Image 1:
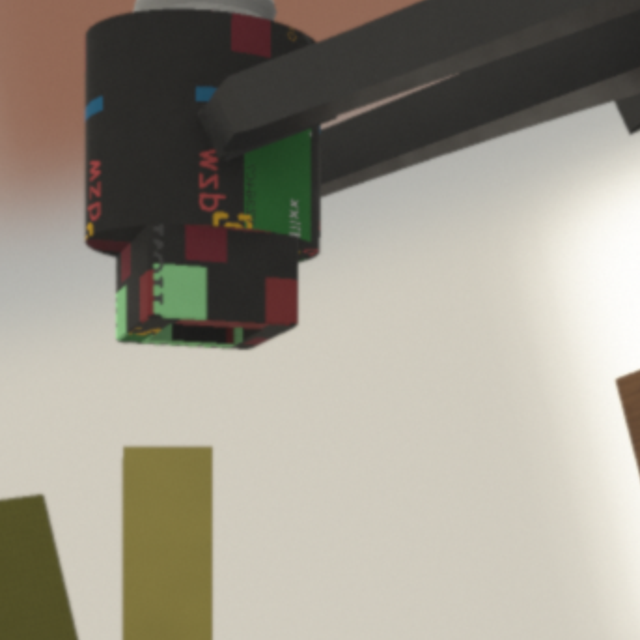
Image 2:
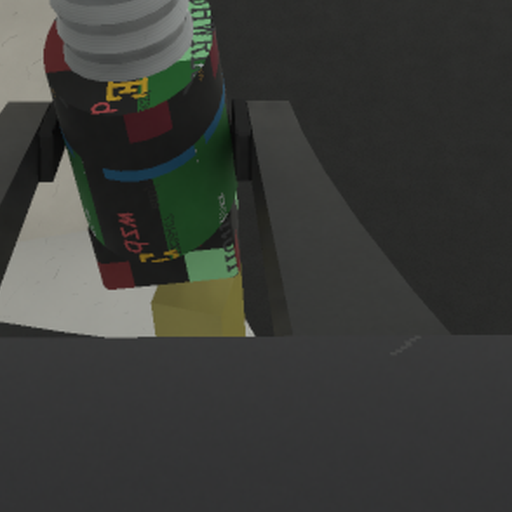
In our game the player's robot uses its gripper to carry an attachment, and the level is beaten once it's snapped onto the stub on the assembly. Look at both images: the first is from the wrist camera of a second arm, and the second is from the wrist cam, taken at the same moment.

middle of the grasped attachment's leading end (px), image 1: (204, 334)
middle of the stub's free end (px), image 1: (169, 453)
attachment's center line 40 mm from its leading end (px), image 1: (204, 32)
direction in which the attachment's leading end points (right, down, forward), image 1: [0.00, 1.00, 0.04]
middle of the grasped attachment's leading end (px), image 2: (172, 234)
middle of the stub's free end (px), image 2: (196, 281)
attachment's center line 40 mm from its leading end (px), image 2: (126, 25)
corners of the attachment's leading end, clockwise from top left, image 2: (110, 194), (236, 180), (240, 278), (102, 292)
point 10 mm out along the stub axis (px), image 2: (192, 239)
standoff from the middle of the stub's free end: 15.9 mm
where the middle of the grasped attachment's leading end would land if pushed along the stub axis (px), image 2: (180, 302)
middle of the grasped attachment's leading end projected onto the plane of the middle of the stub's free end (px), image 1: (204, 451)

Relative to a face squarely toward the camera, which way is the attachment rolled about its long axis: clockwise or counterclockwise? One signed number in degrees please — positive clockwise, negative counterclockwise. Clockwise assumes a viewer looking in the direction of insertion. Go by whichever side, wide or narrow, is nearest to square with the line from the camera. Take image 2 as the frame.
10

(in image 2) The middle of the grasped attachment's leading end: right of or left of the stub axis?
left

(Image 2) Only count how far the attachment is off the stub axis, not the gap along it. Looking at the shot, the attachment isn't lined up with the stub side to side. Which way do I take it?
Right

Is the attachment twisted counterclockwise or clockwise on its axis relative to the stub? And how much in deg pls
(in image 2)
counterclockwise, 17°

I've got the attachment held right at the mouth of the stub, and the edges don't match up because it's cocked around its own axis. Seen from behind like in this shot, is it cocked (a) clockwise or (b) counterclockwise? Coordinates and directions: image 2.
b

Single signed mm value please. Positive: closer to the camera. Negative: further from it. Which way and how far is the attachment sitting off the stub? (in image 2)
3.9

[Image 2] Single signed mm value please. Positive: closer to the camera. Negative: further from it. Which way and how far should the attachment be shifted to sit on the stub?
-3.9

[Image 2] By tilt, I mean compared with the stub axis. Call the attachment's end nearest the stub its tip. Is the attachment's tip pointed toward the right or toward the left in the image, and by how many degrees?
Toward the right, 4°

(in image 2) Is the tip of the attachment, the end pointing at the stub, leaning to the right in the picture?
Yes

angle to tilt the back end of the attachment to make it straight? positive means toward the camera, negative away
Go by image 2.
+2°

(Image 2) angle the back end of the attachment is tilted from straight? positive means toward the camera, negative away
-2°
